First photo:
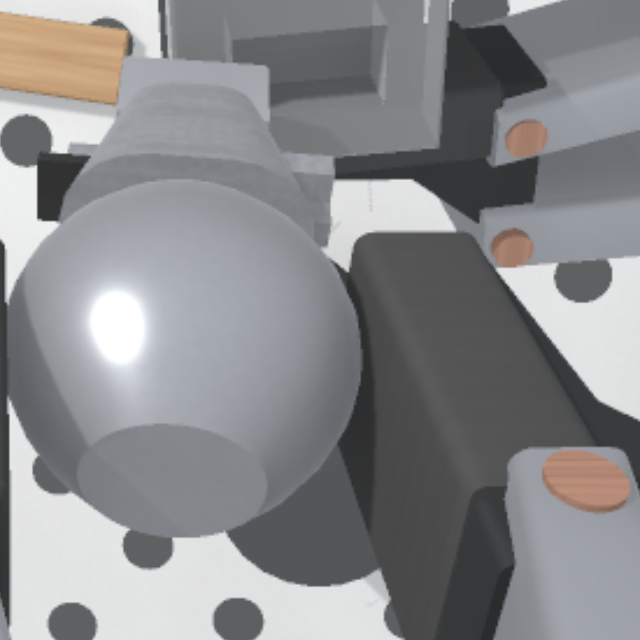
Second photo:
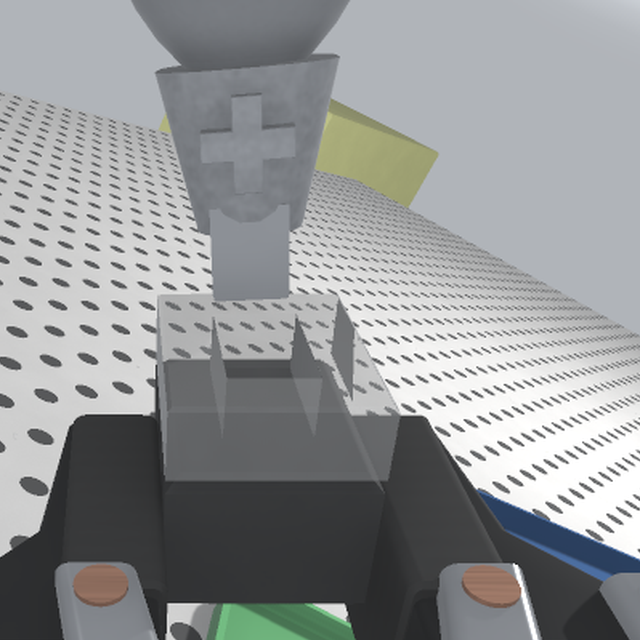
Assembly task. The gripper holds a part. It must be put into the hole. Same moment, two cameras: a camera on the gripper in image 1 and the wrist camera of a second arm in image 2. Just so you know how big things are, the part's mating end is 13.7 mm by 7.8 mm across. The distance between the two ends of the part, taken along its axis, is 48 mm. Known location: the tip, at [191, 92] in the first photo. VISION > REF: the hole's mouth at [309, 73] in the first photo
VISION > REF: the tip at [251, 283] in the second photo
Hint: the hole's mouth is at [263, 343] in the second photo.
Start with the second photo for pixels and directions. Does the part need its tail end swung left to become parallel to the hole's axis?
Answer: no

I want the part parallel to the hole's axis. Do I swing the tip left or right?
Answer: left

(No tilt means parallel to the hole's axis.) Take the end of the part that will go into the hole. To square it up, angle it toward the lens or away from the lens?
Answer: Away from the lens

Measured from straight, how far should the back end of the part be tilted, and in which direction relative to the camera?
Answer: 6°, toward the camera

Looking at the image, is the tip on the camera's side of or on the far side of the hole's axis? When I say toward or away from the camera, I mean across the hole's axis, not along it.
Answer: far side

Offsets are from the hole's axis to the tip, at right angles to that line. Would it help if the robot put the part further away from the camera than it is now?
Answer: No

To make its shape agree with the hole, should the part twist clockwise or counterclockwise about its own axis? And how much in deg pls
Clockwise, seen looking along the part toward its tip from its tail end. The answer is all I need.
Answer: counterclockwise, 7 deg

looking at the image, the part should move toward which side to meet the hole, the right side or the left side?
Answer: the right side
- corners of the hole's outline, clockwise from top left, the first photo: [231, 39], [388, 24], [384, 105], [233, 119]
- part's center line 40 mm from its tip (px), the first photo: [175, 392]
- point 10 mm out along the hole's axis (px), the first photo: [327, 123]
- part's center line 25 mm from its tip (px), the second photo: [245, 35]
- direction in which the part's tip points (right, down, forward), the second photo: [0.09, 0.91, 0.41]
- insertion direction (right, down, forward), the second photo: [0.01, 0.85, 0.52]
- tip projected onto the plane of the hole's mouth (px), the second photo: [249, 298]
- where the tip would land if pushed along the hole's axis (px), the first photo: [190, 84]

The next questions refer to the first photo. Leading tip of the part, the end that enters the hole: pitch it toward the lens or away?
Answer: Away
